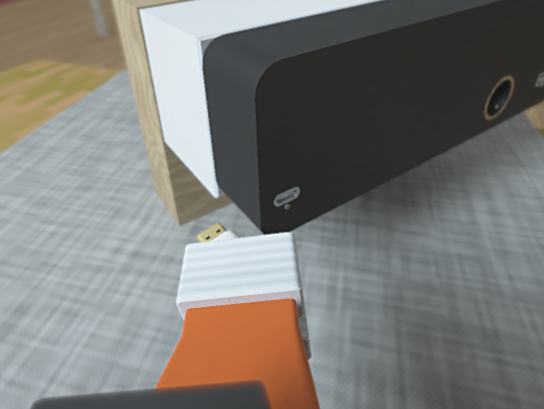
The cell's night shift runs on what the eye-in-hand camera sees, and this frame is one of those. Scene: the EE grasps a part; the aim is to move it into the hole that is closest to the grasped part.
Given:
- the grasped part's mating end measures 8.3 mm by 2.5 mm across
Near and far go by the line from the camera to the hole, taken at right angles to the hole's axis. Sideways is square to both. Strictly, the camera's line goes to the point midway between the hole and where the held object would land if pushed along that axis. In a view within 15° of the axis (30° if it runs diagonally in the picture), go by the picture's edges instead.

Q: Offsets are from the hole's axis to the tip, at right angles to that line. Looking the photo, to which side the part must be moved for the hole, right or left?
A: Right
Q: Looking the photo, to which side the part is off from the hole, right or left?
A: Left
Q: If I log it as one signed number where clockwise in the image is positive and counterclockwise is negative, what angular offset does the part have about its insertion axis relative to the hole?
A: -9°
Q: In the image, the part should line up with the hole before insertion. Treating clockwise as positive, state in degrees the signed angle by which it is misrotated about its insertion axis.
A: -9°
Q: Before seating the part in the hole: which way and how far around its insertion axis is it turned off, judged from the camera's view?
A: counterclockwise 9°
